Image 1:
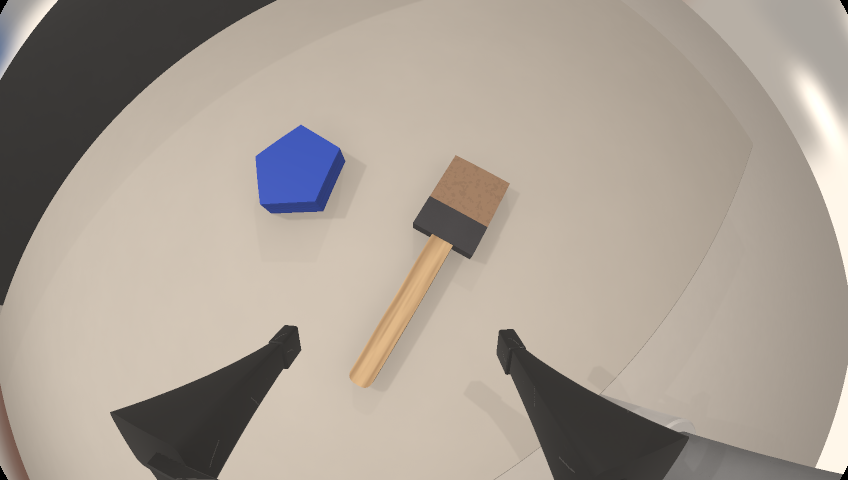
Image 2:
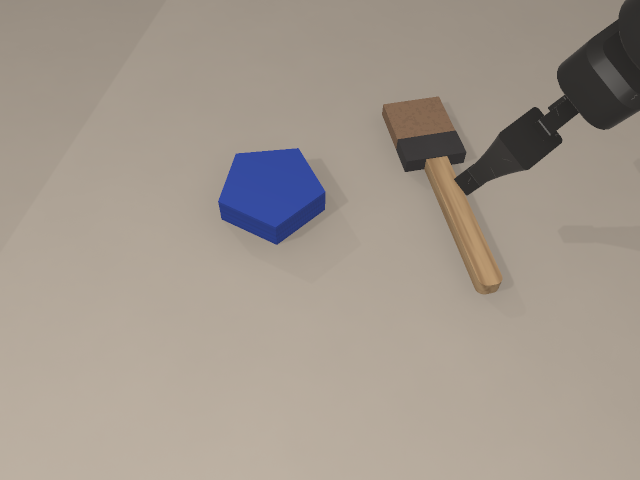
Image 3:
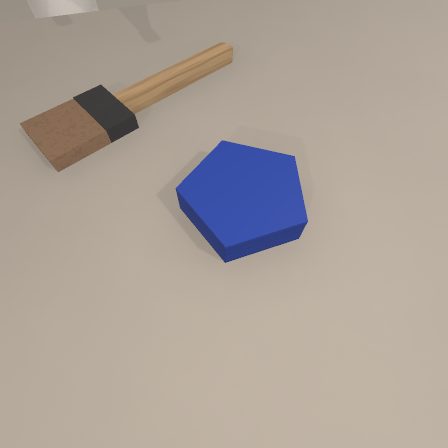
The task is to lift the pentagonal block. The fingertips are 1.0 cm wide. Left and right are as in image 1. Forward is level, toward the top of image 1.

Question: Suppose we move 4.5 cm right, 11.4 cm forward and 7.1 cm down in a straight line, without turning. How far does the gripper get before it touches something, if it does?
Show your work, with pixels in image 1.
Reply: Path of the gripper's tip: (396, 344) to (465, 180)
Height above the table: 9.7 cm to 2.6 cm
Nothing is in the way.
Answer: All the way
